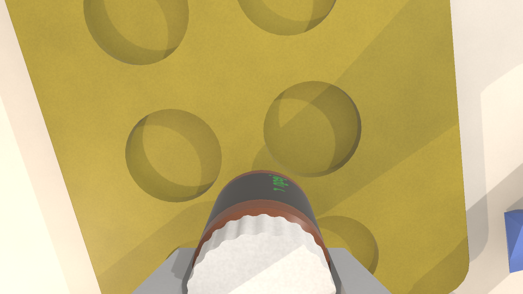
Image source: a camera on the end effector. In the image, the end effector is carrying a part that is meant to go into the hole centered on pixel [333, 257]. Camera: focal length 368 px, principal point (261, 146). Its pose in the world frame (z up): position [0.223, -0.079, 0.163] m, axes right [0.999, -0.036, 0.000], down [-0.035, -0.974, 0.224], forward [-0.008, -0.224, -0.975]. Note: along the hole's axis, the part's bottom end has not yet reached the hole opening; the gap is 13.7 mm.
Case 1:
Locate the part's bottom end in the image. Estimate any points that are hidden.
(262, 216)
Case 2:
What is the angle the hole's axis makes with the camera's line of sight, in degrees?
31°
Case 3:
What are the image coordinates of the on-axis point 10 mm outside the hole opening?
(337, 269)
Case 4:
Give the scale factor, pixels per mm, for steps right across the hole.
2.2
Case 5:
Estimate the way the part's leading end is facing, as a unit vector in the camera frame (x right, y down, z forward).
[0.01, -0.19, 0.98]
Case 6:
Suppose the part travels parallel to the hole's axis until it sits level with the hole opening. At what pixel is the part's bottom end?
(262, 203)
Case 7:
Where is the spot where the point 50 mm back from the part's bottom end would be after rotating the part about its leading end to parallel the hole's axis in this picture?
(262, 293)
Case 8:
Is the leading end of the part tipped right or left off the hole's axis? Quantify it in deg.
0°
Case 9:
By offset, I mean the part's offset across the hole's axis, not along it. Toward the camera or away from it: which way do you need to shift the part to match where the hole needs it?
Away
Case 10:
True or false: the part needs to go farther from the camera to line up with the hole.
True
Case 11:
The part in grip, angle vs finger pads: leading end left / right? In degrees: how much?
0°
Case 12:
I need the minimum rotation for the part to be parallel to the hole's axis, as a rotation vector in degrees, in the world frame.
[2, 0, 0]
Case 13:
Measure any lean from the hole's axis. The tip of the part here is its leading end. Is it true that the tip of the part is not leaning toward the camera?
Yes
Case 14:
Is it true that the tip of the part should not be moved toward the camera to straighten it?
No
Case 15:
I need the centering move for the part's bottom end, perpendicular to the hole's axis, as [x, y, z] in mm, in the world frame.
[31.1, -27.1, 0.0]
